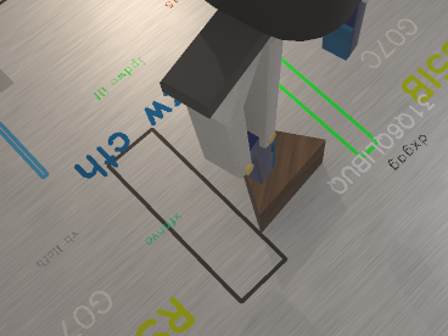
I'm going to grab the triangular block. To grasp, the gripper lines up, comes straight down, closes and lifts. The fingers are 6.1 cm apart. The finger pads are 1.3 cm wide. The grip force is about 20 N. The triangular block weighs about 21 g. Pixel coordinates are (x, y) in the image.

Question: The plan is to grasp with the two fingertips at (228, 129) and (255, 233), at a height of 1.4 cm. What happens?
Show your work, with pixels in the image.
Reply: Way in: clear.
The fingers overlap it by 1.6 cm from their tips.
Width at the pads: 5.3 cm
Once gripped, the pads press on it head-on.
Weight: about 21 g
Center of mass: (272, 169), 1.4 cm horizontally from the middle of where it's gripped
The pads can hold that.
Answer: It's held firmly, and lifts cleanly.
